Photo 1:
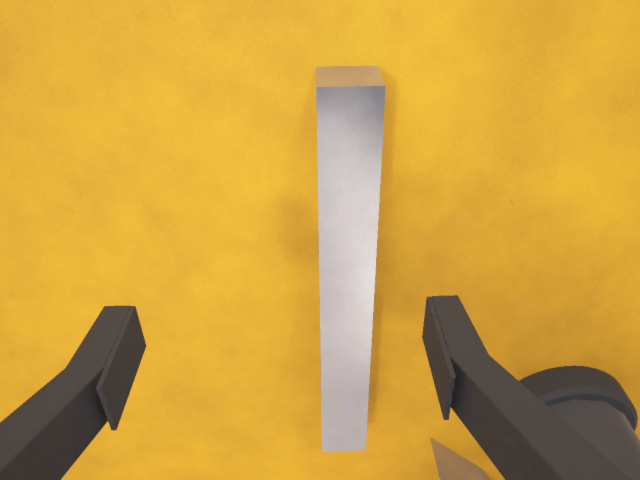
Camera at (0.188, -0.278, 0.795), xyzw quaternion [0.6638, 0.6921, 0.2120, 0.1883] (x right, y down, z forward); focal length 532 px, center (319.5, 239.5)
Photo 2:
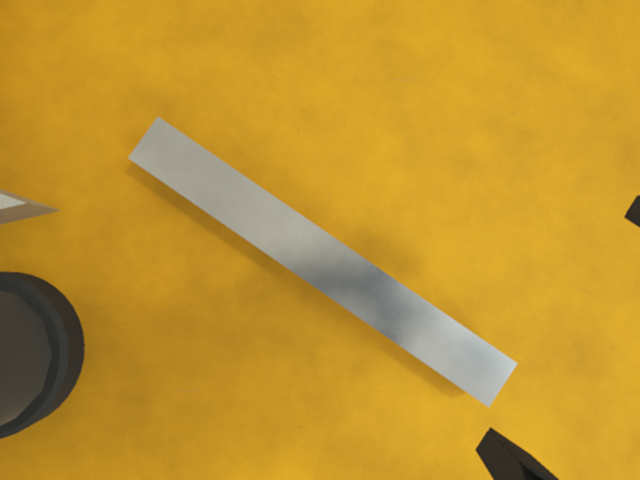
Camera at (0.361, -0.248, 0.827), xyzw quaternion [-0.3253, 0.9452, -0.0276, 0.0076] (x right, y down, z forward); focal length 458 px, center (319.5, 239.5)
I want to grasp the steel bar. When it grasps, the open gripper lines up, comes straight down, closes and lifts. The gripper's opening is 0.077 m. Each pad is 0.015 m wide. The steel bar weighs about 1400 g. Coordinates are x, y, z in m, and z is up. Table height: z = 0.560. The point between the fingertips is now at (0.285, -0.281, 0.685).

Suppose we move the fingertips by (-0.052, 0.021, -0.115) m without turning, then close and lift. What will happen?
The fingers miss it, and close on air.

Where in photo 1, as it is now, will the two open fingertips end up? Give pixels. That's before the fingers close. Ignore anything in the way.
(250, 35) and (442, 30)

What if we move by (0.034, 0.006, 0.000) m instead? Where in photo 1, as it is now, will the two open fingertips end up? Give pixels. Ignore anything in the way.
(176, 409) and (426, 401)

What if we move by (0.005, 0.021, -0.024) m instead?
(230, 286) and (473, 279)

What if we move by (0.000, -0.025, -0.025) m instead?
(79, 268) and (327, 261)

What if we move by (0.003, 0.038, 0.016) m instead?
(280, 381) and (582, 371)
